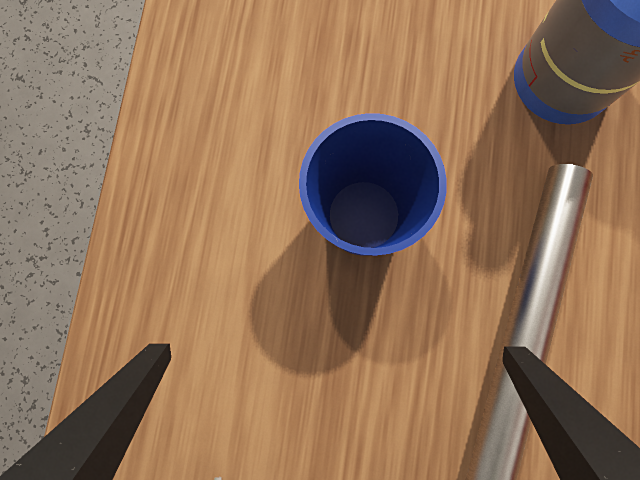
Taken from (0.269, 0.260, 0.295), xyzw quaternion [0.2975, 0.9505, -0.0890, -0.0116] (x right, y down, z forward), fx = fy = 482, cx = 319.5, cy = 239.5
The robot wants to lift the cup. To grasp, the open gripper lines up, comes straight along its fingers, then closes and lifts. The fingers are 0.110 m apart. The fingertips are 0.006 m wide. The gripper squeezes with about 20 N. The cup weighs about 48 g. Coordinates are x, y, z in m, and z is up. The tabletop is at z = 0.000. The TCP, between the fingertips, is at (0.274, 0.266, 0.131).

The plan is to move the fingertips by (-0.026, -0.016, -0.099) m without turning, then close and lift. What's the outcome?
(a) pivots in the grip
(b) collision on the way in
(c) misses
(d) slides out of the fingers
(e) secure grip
c
